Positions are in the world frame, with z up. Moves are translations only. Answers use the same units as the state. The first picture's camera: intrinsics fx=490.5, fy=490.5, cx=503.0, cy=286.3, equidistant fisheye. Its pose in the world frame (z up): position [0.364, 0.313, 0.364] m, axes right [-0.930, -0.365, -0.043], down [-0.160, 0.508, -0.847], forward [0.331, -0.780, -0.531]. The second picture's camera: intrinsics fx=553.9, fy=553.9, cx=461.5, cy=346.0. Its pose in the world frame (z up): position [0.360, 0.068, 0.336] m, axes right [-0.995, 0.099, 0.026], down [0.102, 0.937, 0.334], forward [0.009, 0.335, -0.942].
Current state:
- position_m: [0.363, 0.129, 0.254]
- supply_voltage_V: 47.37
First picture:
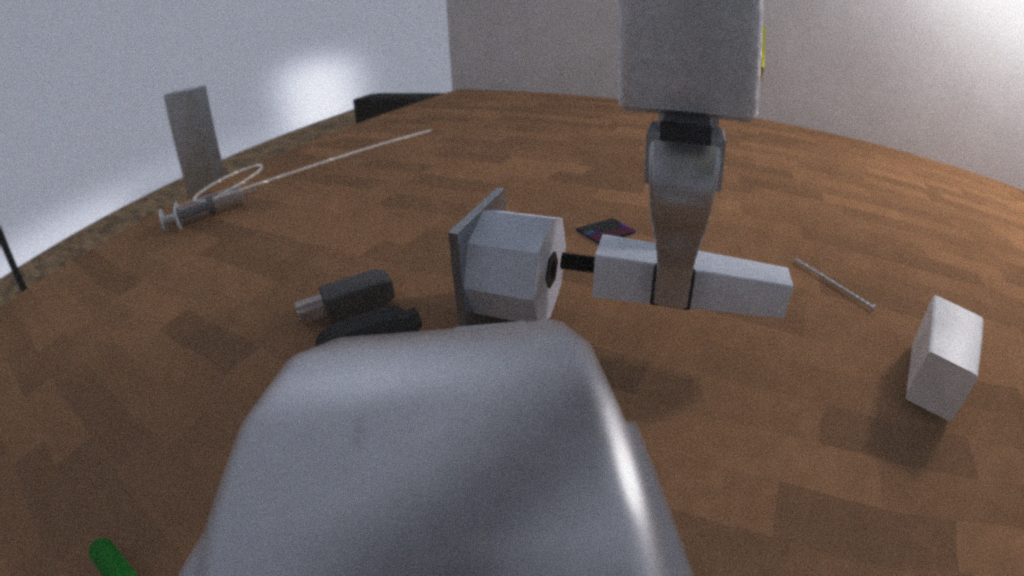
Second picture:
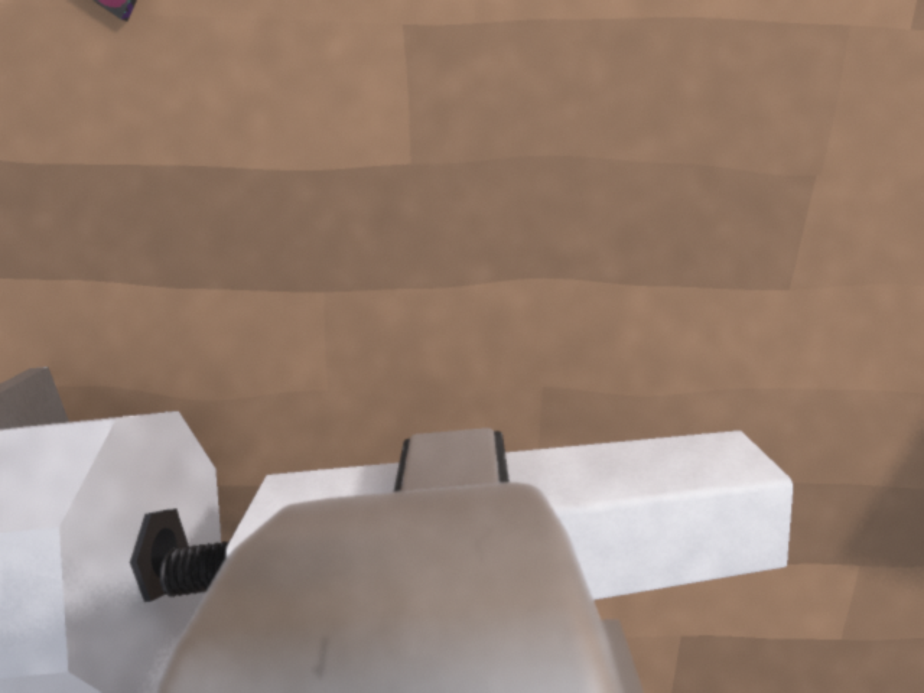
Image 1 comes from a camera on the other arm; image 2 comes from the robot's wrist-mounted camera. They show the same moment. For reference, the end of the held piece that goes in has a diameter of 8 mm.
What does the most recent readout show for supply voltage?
47.37 V
